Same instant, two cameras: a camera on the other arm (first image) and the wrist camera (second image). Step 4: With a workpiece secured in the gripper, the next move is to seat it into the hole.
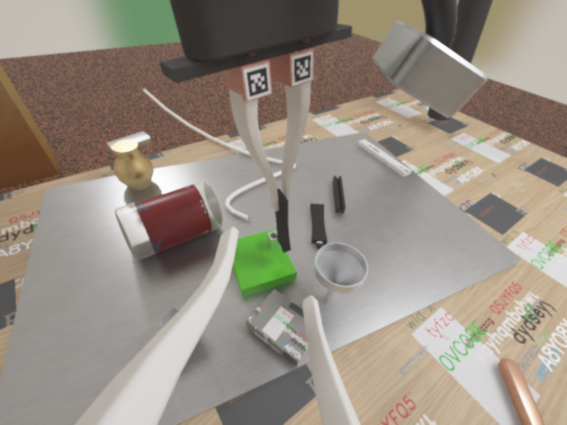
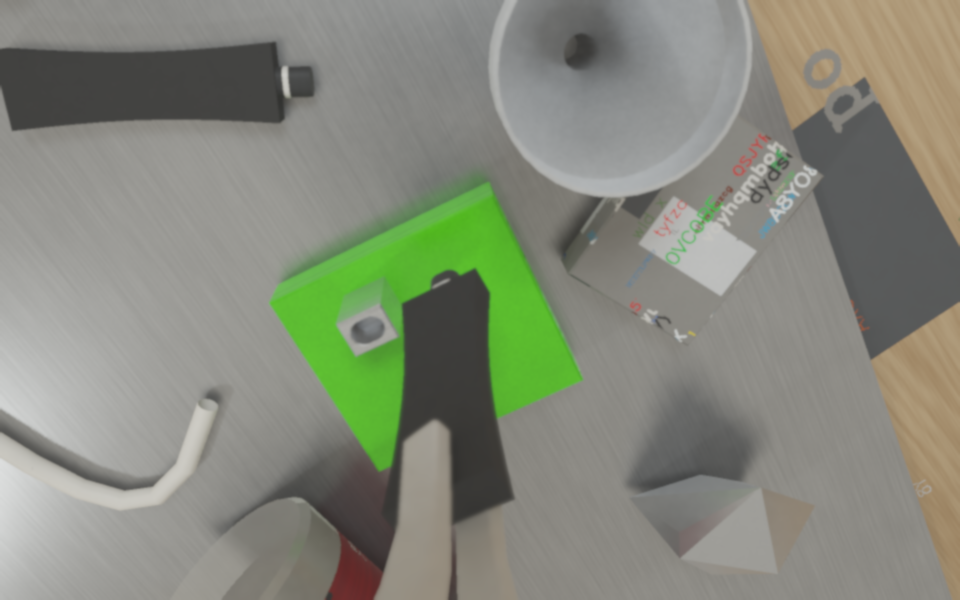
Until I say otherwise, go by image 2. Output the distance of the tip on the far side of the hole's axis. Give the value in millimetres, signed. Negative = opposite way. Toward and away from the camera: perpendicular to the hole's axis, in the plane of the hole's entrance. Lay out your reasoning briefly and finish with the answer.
Image 2: tip at (445, 280), hole at (367, 331)
Image 1: tip at (284, 250), hole at (273, 235)
Let g be the gap along the axis, d the offset away from image 2's camera, and s the offset to the right in image 2
s ≈ 16.4 mm
In image 2 it looks -13.9 mm out along the axis: 0.43 g + 0.9 d - 0.1 s = -13.9
In image 1 it looks -13.6 mm out along the axis: 0.65 g + 0.11 d - 0.75 s = -13.6
Solving: g = 0.3 mm, d = -13.8 mm
Final answer: -13.8
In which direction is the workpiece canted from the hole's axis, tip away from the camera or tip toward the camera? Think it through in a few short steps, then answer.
Tip at (445, 280)
30 mm back along its center line: (446, 355)
If it were straight, that would be at (448, 338)
The difference has a component of 17.6 px away from the camera
At about 4.87 px/mm, that's 17.6 / 4.87 = 3.6 mm
Its back end leans asin(3.6 / 30) = 7° that way, so its tip points toward the camera
Final answer: toward
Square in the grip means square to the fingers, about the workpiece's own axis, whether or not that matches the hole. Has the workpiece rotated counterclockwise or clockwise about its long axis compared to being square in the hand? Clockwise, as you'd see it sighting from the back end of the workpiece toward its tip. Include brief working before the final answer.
Across its tip, its midline runs from (432, 287) to (459, 273)
Square in the fingers, that would run from (434, 289) to (457, 271)
So it's rolled about 13° clockwise
Final answer: clockwise
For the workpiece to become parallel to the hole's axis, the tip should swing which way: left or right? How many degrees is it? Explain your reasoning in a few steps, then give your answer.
Tip at (445, 280)
30 mm back along its center line: (446, 355)
If it were straight, that would be at (448, 338)
The difference has a component of 0.8 px left
At about 5.4 px/mm, that's 0.8 / 5.4 = 0.1 mm
Its back end leans asin(0.1 / 30) = 0° that way
Final answer: 0°
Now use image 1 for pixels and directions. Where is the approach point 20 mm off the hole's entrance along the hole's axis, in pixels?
(274, 221)
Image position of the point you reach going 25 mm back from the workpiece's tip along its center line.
(282, 232)
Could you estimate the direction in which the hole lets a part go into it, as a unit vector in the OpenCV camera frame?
[-0.06, 0.71, 0.70]
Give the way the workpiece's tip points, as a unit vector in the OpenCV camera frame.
[0.06, 0.73, 0.68]
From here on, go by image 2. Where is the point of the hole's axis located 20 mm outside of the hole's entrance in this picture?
(360, 372)
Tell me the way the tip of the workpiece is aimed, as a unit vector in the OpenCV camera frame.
[-0.04, -0.49, 0.87]
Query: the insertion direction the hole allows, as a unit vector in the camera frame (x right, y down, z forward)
[-0.06, -0.38, 0.92]
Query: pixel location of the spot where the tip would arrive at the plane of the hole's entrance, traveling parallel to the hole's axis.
(445, 279)
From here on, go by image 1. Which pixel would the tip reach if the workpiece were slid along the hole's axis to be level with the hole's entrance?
(284, 250)
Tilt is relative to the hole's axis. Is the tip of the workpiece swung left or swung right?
It's swung right.
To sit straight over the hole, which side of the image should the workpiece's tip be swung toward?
Left
